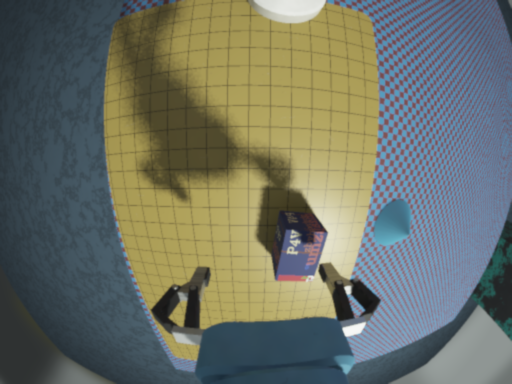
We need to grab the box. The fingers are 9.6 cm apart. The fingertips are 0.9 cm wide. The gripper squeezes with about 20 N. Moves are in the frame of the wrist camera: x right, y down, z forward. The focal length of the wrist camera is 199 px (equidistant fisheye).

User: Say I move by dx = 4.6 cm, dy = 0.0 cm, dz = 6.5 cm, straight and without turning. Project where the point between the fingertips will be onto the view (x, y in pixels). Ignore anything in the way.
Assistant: [300, 249]

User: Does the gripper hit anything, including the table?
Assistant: No.

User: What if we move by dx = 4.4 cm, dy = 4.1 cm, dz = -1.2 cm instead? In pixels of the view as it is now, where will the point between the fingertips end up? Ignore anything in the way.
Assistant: [313, 313]

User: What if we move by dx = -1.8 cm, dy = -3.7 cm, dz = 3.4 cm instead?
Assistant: [245, 223]
